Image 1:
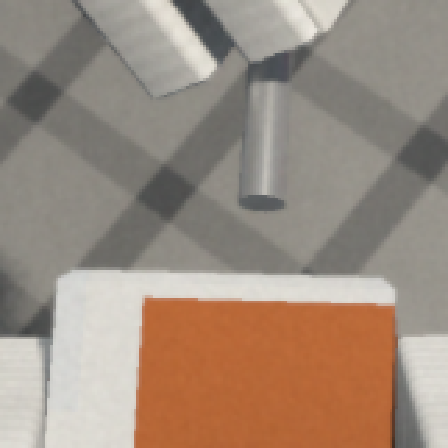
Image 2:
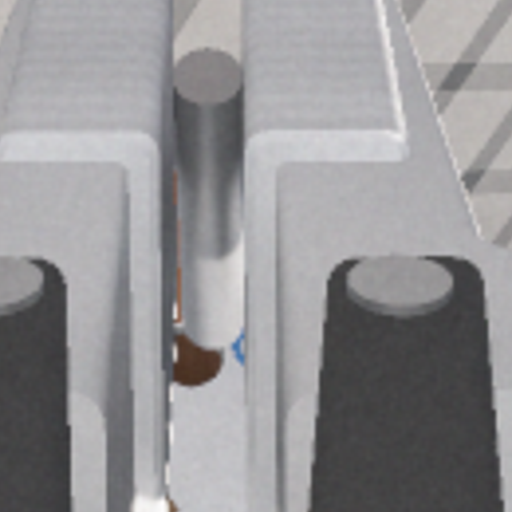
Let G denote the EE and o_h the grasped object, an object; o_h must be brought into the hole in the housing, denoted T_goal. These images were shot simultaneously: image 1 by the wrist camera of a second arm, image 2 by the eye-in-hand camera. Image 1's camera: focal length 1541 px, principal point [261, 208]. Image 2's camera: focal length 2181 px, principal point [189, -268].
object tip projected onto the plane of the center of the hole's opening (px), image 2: [202, 377]
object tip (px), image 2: [213, 321]
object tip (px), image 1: [261, 203]
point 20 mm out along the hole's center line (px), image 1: [272, 109]

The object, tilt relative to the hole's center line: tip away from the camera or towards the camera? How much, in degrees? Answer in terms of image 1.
towards, 8°

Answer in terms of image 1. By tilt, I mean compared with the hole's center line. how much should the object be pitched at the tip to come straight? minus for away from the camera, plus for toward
-8°
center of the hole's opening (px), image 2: [190, 353]
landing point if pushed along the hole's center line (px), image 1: [256, 309]
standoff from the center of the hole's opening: 10.1 mm
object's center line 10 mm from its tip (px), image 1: [267, 107]
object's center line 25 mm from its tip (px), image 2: [208, 116]

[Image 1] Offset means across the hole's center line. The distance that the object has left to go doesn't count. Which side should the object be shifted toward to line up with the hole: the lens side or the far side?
the far side
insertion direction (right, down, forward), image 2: [-0.07, 0.64, 0.77]
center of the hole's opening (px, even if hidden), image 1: [262, 313]

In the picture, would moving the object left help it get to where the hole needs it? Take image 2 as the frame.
Yes

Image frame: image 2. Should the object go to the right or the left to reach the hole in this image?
The left
